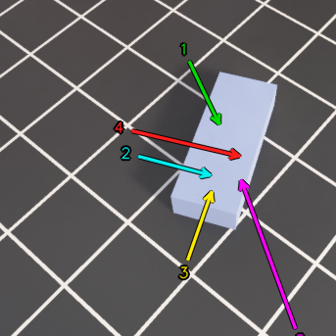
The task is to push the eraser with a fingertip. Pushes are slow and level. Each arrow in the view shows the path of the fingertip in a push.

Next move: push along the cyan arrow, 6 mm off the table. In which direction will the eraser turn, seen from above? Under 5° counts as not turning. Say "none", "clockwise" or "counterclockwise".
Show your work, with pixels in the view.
The push goes from (139, 156) to (209, 174).
In the view, it goes mostly right.
The center of mass is at (227, 146).
The push's line passes below the center of mass.
Pushing right, below the center of mass, turns it counterclockwise.
Answer: counterclockwise
